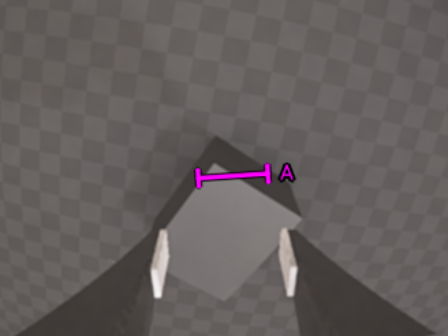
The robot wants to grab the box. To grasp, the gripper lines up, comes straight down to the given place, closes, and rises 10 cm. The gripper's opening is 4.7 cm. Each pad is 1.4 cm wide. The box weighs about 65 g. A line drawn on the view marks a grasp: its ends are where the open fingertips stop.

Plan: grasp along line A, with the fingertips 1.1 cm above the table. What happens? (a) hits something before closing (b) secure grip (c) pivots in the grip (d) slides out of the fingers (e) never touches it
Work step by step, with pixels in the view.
Open fingertips: (198, 178) and (267, 173)
Way in: a finger hits the box at (190, 196).
Answer: a
